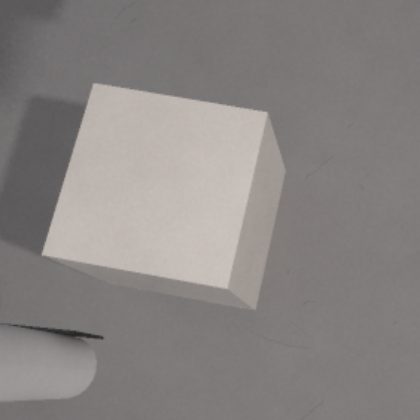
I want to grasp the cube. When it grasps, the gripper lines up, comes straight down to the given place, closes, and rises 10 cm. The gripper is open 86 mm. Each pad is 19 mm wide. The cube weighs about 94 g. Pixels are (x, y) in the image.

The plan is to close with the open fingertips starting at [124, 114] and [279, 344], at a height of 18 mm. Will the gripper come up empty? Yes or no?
No
